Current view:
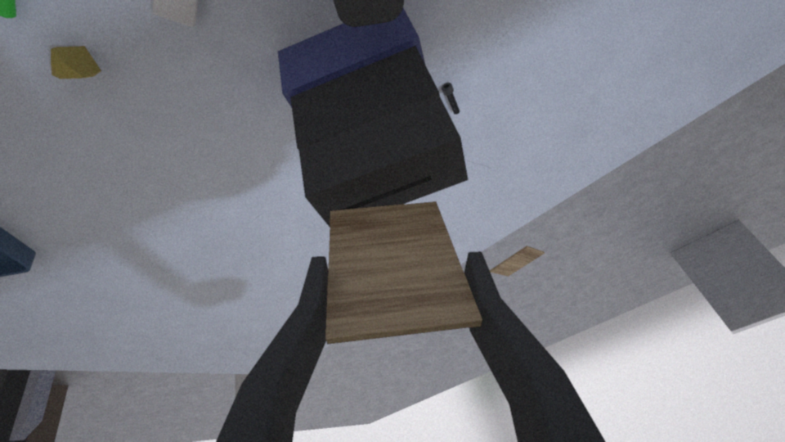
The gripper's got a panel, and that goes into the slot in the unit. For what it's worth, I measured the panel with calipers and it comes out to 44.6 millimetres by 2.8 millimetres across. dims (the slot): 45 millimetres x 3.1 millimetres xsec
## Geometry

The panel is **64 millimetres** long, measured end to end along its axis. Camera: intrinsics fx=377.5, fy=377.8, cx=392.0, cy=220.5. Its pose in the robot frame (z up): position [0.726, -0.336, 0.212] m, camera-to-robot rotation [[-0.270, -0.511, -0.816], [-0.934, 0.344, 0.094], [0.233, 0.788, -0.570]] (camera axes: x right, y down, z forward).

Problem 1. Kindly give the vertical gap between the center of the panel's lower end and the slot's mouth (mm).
7.7

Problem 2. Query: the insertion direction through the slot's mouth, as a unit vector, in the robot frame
[0.00, 0.00, -1.00]

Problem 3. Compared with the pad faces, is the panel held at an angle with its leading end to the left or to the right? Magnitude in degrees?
4.4 degrees left

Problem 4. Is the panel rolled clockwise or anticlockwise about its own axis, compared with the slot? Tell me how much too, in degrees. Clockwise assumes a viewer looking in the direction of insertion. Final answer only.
17.3 degrees clockwise

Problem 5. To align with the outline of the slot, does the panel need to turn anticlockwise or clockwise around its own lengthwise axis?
Anticlockwise

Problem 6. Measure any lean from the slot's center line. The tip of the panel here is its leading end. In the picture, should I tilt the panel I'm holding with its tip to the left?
Yes

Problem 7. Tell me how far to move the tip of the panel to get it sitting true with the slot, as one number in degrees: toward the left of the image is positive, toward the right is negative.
3.3°

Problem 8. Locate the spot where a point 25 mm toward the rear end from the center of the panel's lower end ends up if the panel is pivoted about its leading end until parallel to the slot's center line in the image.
(398, 258)

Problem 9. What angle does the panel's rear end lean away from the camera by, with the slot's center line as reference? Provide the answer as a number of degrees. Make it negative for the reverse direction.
-19.5

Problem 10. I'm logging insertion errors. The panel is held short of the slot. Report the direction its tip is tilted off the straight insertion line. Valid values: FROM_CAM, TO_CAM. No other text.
FROM_CAM

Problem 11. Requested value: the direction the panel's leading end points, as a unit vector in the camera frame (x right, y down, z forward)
[-0.11, -0.57, 0.81]

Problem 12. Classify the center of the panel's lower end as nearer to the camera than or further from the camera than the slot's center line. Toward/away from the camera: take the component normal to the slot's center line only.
Nearer

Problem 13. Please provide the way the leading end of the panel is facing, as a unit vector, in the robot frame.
[-0.34, -0.02, -0.94]

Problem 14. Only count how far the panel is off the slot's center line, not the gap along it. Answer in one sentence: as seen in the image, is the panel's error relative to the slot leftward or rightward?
Its error is leftward.

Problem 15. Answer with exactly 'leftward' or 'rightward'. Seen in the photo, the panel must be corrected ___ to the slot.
rightward

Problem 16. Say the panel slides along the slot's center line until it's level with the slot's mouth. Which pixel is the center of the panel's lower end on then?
(380, 194)

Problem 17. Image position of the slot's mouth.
(382, 196)

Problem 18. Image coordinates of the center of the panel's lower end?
(383, 208)

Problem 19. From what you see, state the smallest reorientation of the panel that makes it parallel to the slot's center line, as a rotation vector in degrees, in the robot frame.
[1, -20, 0]

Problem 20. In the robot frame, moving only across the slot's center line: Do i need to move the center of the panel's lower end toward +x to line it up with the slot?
No

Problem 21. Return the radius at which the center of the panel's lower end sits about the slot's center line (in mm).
1.6
